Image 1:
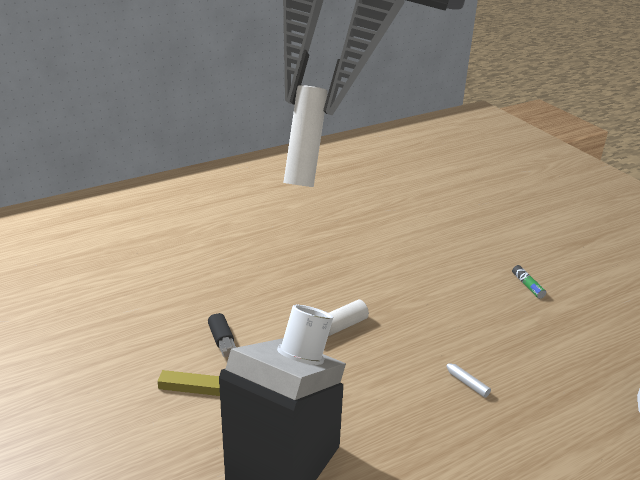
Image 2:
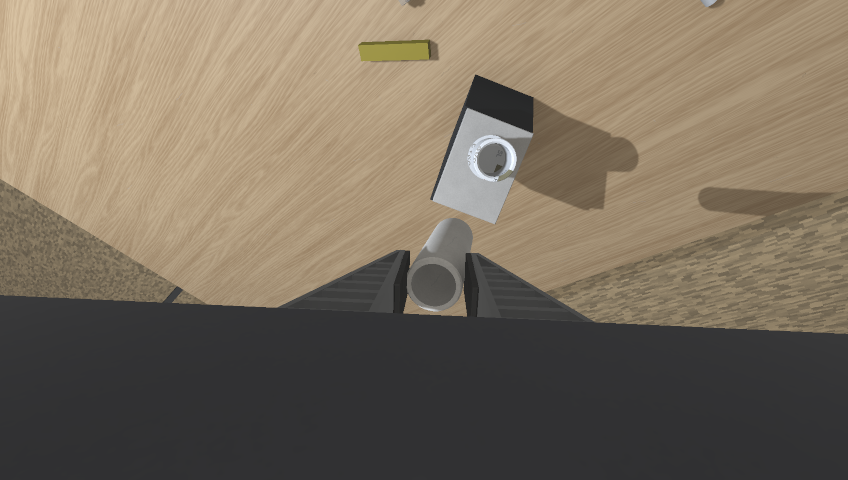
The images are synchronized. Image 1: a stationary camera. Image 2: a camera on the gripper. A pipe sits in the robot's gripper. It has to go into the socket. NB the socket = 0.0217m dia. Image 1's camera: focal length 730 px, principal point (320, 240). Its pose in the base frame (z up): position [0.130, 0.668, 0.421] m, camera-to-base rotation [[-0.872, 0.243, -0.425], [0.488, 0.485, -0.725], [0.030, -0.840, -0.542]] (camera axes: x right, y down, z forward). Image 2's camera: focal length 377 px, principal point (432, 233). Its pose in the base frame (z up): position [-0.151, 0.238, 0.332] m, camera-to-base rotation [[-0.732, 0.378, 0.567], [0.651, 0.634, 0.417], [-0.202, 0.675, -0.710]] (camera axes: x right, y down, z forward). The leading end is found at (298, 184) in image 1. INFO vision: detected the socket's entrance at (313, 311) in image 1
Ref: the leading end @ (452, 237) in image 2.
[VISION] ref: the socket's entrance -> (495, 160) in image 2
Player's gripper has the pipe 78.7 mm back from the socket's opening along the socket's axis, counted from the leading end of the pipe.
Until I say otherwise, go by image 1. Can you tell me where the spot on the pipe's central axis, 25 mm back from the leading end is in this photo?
(304, 144)
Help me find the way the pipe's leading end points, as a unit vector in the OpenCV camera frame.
[-0.15, 0.99, 0.09]
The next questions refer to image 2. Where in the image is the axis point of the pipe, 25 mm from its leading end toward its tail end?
(446, 253)
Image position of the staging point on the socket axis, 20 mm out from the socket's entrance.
(499, 162)
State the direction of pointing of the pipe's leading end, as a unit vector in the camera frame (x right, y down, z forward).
[0.16, -0.25, 0.95]
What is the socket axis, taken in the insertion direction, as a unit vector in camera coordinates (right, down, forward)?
[0.03, -0.25, 0.97]
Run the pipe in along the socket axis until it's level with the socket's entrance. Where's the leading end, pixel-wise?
(450, 207)
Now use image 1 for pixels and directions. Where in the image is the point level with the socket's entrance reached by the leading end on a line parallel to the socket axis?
(264, 306)
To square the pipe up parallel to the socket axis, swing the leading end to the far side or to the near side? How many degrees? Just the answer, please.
0 degrees
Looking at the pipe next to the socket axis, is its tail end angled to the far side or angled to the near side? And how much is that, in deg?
0 degrees
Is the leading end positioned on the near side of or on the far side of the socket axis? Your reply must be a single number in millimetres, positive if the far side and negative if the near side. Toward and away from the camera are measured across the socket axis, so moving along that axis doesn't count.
-29.2
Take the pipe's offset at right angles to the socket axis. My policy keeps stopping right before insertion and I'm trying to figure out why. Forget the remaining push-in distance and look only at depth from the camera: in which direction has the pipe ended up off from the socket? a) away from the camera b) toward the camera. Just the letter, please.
b
